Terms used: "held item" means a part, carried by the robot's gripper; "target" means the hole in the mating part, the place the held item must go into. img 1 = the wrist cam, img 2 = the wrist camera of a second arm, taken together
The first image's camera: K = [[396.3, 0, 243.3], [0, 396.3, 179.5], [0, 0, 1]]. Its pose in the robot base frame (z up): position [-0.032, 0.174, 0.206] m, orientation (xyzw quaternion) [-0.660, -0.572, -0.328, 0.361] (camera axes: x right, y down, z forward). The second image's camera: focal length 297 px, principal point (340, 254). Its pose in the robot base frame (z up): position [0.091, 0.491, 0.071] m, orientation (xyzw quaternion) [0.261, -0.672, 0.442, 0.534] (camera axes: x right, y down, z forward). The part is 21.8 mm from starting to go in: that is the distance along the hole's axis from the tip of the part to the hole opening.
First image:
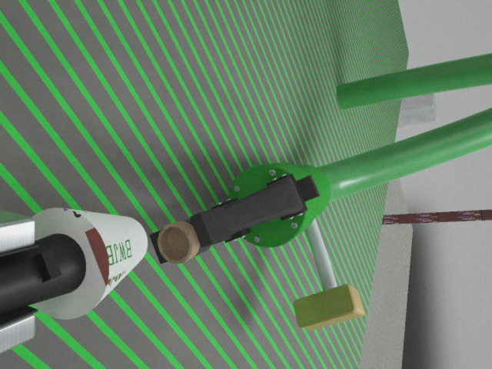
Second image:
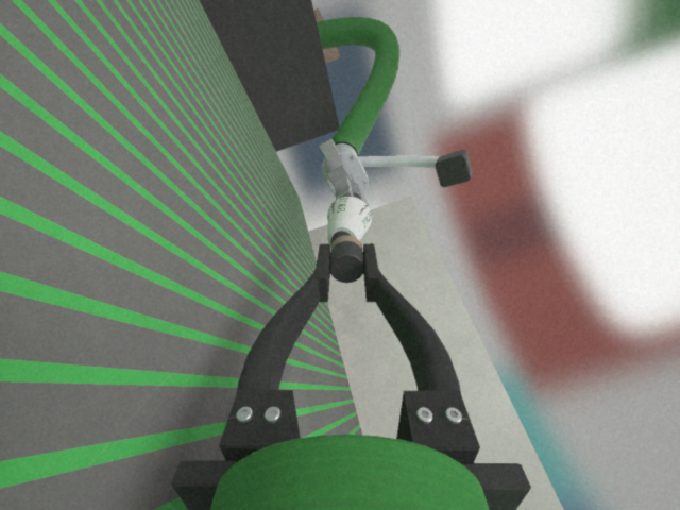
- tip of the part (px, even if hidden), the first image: (133, 238)
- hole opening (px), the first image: (174, 243)
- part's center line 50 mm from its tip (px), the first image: (53, 265)
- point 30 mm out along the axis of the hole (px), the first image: (135, 259)
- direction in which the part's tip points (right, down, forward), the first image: [0.26, -0.04, 0.96]
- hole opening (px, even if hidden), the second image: (346, 248)
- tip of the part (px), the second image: (340, 245)
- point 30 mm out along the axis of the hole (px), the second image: (346, 228)
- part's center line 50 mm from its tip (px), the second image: (349, 216)
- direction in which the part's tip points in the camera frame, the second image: [-0.16, 0.53, -0.83]
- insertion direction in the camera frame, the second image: [-0.02, 0.51, -0.86]
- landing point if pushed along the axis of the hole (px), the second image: (340, 261)
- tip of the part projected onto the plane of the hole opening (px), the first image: (161, 229)
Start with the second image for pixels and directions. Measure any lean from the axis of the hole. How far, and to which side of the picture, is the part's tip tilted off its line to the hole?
8° to the left
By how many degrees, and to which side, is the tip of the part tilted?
8° to the left
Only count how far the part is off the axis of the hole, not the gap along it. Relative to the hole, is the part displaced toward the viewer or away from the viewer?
Away from the viewer
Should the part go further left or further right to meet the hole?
right
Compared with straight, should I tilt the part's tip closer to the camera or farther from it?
Closer to the camera.
